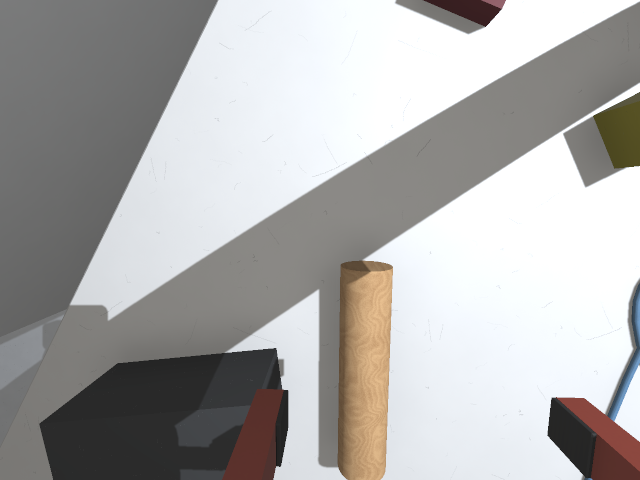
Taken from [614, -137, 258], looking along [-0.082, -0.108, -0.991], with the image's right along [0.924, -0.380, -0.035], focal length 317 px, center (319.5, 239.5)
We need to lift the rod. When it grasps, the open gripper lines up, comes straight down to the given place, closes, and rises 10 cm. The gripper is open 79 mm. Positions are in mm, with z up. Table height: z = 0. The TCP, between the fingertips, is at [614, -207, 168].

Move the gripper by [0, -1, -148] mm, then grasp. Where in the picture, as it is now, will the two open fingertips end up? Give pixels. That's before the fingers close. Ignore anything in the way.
[314, 283] and [417, 284]

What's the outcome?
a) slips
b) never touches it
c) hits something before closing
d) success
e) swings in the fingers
d
